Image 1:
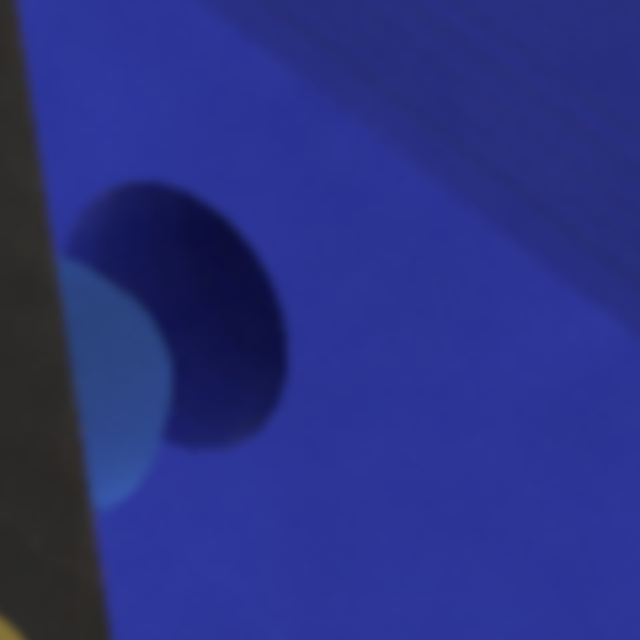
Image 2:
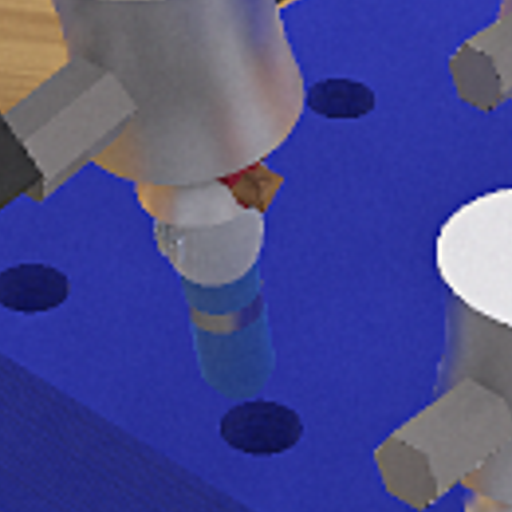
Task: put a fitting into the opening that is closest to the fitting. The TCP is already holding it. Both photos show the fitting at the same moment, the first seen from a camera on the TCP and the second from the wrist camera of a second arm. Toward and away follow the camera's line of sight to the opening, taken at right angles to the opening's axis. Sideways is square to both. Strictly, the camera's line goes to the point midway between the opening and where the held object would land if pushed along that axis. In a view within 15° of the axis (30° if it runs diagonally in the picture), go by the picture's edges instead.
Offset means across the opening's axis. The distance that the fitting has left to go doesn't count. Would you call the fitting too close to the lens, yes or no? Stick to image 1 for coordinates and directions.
Yes
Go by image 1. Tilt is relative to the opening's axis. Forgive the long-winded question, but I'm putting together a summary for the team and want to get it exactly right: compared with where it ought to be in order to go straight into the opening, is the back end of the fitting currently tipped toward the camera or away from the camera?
Toward
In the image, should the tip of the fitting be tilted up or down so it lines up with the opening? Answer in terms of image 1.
up
